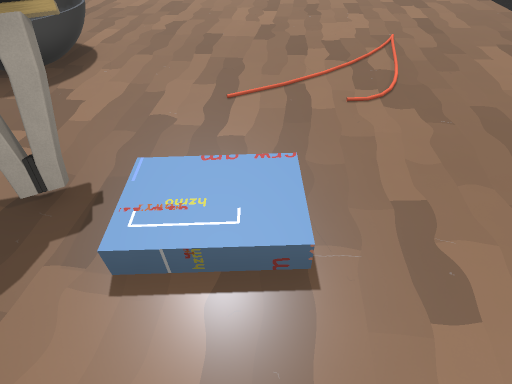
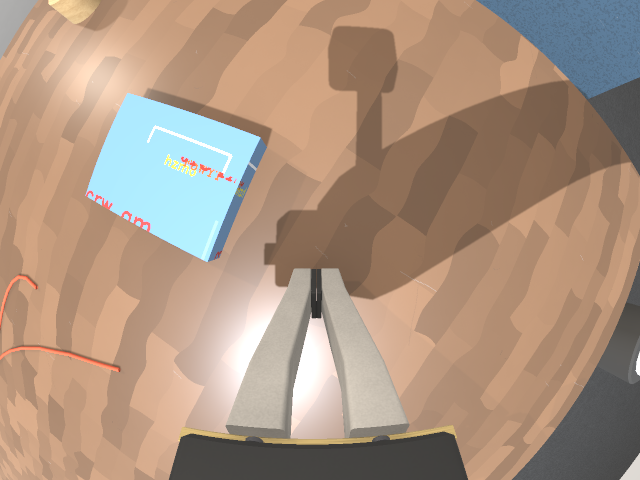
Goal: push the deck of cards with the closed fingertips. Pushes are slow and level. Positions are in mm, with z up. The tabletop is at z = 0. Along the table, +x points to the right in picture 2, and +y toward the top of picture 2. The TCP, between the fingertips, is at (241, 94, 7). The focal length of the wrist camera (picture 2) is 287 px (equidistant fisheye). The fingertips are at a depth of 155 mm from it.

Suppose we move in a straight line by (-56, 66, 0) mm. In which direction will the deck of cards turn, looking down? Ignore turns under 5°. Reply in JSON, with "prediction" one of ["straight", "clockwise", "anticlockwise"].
{"prediction": "anticlockwise"}

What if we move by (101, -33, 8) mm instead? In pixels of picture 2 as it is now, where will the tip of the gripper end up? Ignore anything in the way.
(482, 331)

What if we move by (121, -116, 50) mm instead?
(511, 463)
